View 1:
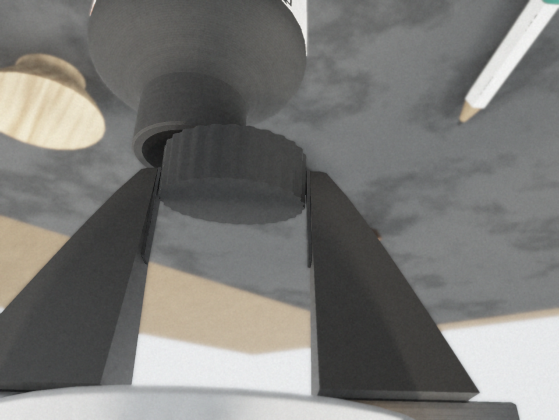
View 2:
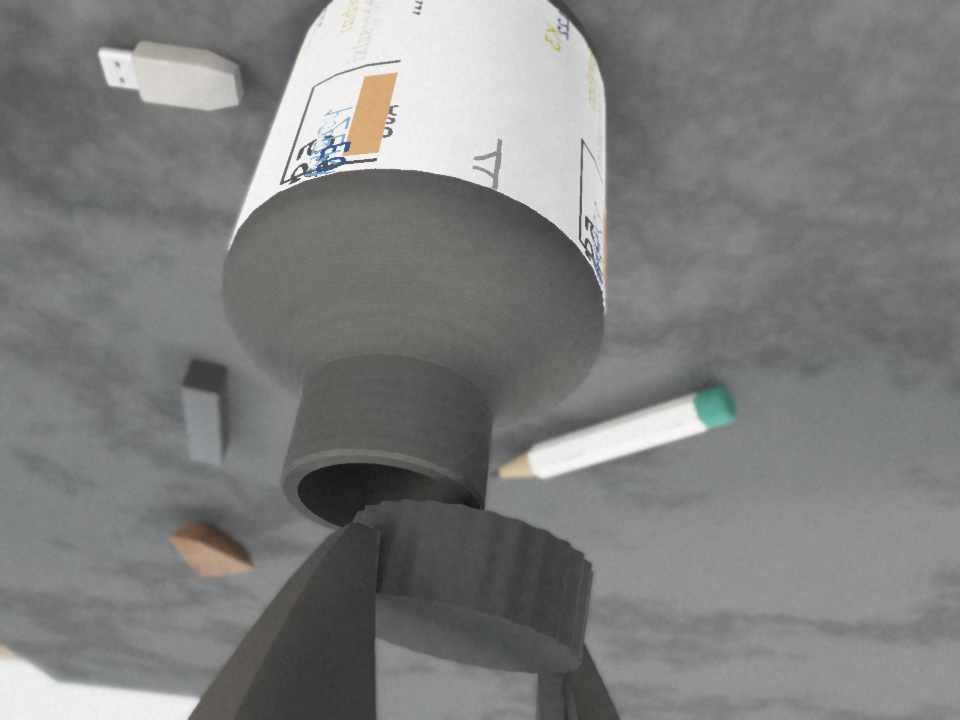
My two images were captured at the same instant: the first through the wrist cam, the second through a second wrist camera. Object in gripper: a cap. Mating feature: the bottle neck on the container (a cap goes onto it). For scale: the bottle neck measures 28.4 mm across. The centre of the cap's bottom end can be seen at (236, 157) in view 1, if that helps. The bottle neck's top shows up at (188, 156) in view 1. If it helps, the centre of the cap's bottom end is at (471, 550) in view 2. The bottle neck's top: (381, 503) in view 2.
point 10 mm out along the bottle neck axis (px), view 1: (184, 191)
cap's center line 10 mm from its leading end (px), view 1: (233, 196)
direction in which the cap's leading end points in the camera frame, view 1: [0.05, -0.95, 0.32]
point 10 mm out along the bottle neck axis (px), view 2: (369, 573)
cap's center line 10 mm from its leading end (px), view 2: (456, 622)
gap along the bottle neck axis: 3.4 mm
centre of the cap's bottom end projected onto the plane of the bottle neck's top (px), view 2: (474, 527)
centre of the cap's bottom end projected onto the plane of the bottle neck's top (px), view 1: (237, 145)

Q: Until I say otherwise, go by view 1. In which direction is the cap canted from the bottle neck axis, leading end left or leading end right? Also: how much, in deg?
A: 0°

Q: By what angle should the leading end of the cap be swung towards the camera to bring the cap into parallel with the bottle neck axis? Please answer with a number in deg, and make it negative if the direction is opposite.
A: -8

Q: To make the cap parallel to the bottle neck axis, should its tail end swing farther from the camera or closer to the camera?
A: closer

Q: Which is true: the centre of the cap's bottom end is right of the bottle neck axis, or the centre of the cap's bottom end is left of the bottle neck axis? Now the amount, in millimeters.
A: 11.7 mm right

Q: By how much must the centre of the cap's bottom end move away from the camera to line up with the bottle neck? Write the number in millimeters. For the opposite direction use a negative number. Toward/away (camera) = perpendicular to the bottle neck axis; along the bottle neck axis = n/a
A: 7.4

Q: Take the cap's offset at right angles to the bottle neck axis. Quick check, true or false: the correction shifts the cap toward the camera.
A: False

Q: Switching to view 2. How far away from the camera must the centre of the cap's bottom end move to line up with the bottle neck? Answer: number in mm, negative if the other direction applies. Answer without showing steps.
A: -4.0

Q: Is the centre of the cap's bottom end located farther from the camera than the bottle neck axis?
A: yes

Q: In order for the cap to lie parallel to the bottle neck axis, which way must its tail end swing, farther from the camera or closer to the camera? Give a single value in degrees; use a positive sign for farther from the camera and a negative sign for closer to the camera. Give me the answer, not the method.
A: -5
